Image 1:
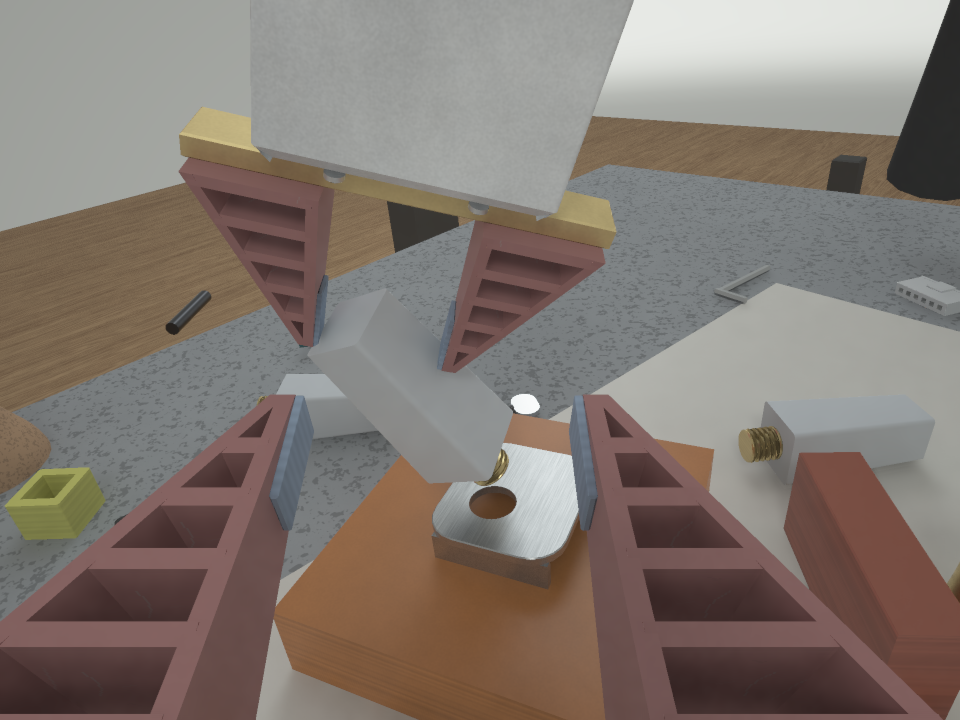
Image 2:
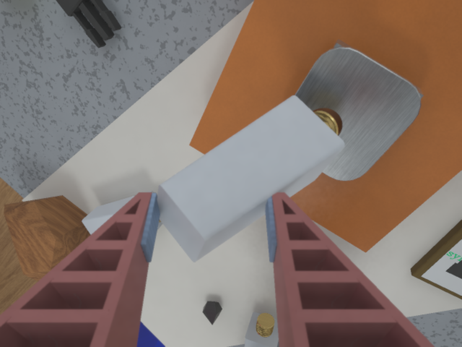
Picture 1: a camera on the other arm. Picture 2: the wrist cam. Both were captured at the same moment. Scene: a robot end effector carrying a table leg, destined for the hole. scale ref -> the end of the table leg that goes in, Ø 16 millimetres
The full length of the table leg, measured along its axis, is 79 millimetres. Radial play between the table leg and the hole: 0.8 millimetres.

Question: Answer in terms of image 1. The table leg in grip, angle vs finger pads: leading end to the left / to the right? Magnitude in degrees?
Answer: 46° right
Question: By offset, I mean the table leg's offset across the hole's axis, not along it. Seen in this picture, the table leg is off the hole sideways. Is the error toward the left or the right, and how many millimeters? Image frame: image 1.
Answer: Toward the right, 0.7 mm
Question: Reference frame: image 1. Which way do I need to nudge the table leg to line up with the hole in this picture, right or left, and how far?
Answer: Left, 0.7 mm
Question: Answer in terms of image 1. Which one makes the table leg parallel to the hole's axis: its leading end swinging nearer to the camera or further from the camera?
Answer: nearer
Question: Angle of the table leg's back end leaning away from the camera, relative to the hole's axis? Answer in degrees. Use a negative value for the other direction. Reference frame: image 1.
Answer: -9
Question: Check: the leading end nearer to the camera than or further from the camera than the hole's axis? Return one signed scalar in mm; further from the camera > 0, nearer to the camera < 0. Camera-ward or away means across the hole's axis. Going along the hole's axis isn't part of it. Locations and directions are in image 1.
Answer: 4.4
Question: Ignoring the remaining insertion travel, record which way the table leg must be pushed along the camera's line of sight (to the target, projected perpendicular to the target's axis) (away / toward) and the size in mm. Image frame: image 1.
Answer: Toward, 4.4 mm
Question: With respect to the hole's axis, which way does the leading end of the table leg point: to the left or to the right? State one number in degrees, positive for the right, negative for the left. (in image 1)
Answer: 29
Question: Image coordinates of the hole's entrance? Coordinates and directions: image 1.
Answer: [492, 502]
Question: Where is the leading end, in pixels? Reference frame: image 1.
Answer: [491, 468]
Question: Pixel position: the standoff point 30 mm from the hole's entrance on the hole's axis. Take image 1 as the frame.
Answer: [486, 436]
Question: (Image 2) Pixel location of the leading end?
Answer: [323, 127]
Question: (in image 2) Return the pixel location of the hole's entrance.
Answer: [323, 125]
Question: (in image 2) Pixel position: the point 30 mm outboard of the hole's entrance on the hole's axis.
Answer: [316, 153]
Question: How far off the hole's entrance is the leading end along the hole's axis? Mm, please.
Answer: 12.2 mm
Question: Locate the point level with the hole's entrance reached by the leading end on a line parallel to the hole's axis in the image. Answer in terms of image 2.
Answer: [325, 117]
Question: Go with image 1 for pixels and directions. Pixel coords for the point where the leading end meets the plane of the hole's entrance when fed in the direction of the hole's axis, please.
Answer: [493, 493]
